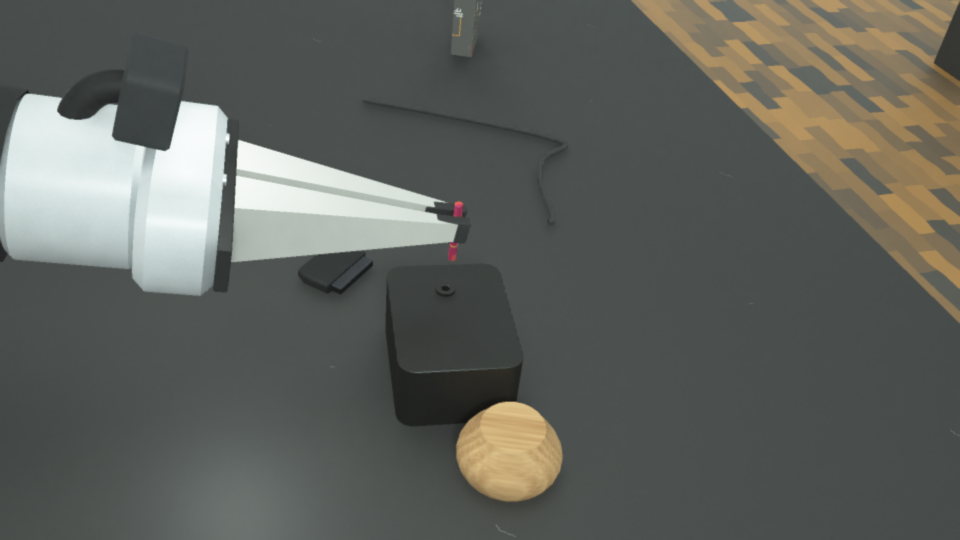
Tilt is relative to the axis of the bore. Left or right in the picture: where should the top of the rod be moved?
Left

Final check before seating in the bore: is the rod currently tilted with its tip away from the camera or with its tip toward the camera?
It is tilted with its tip 7.3° away from the camera.

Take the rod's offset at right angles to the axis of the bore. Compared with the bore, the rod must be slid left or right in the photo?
Left
